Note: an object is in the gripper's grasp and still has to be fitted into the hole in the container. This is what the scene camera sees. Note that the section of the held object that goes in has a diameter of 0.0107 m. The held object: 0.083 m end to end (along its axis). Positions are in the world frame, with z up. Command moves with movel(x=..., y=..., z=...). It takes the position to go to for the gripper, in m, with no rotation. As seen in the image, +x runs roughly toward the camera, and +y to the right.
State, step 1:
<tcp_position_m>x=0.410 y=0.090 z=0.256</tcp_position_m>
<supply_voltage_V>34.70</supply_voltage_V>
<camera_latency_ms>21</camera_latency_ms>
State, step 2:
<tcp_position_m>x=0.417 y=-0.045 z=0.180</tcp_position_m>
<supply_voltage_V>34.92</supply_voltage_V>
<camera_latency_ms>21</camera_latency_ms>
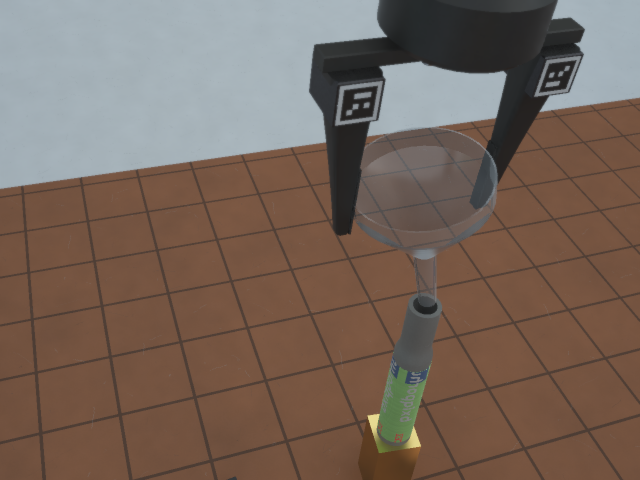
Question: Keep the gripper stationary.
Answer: movel(x=0.417, y=-0.045, z=0.180)
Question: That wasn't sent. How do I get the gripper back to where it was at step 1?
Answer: movel(x=0.410, y=0.090, z=0.256)
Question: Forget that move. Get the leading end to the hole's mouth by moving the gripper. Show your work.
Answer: Now at x=0.417 y=-0.045 z=0.180
Move by x=0.001 y=-0.001 z=-0.003
x: 0.417 + 0.001 = 0.418
y: -0.045 - 0.001 = -0.046
z: 0.180 - 0.003 = 0.177
Answer: movel(x=0.418, y=-0.046, z=0.177)
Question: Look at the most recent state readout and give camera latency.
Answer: 21 ms
